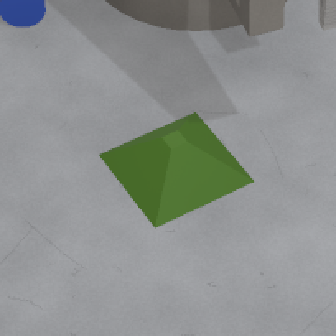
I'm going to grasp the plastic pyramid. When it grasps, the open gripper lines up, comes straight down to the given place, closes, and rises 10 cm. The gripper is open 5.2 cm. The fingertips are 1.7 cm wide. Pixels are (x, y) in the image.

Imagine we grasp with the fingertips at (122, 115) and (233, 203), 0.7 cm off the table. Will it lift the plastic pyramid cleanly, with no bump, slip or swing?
No
